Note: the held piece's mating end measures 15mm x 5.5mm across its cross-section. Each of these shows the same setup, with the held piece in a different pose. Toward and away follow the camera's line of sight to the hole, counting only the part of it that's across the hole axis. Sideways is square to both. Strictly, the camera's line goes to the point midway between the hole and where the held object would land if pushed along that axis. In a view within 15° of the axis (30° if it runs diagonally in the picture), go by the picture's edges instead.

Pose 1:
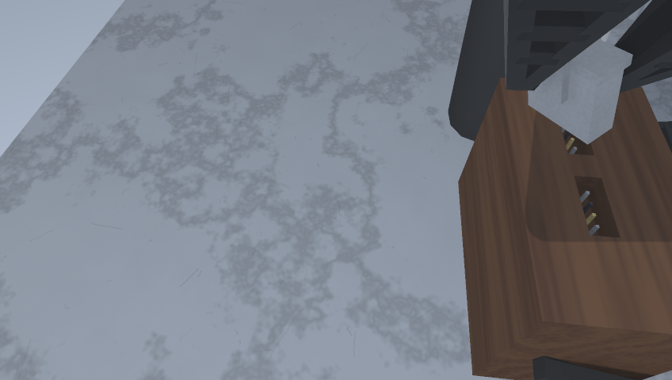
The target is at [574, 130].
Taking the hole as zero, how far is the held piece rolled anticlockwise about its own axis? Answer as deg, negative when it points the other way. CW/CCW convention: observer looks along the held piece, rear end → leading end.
34

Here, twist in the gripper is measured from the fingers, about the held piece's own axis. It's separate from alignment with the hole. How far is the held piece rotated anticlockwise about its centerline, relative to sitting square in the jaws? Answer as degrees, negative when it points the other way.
30

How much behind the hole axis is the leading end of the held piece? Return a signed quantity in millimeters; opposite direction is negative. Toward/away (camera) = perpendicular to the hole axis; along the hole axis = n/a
-19.4

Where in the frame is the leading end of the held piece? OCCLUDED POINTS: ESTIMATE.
[567, 116]

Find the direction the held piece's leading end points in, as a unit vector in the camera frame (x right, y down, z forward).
[0.36, 0.55, 0.76]

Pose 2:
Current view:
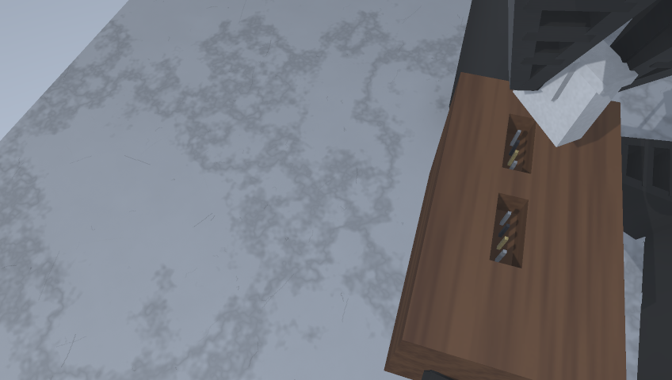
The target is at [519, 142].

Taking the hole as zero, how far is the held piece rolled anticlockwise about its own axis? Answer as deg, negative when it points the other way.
38

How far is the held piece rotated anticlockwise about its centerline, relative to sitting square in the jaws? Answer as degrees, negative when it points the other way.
23

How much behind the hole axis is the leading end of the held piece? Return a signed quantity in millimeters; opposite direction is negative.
-1.9

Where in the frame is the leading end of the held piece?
[544, 115]

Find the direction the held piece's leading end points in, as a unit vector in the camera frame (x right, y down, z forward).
[0.03, 0.49, 0.87]
